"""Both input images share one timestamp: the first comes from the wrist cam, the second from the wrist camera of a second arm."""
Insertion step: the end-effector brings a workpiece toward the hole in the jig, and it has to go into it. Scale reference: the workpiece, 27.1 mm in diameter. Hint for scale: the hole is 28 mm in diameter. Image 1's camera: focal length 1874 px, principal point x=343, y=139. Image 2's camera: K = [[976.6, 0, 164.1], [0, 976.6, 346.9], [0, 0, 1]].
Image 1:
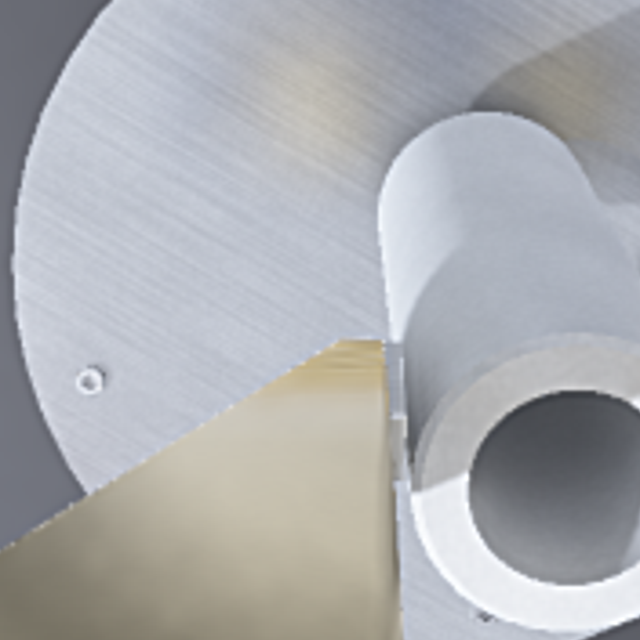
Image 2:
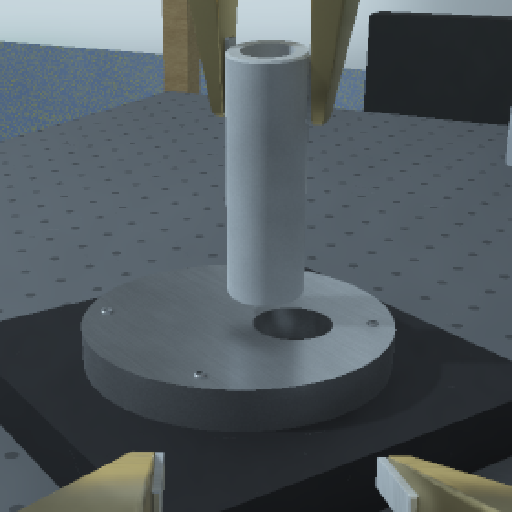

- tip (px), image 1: x=484, y=215
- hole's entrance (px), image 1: x=577, y=243
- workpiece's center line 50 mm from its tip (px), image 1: x=528, y=349
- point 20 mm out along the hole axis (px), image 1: x=595, y=274
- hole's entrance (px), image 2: x=292, y=323
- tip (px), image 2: x=265, y=288
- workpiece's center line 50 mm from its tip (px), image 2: x=266, y=154
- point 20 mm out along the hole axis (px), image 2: x=294, y=269
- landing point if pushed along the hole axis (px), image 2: x=264, y=311
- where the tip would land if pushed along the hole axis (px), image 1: x=480, y=203
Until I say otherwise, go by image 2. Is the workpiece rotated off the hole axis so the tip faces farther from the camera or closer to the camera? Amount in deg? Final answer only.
farther, 6°
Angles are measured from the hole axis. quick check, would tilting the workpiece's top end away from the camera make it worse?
no
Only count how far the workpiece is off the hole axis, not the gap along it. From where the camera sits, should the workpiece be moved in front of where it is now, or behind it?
in front
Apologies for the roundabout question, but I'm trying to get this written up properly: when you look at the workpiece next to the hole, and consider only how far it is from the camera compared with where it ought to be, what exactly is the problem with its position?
It's too far from the camera
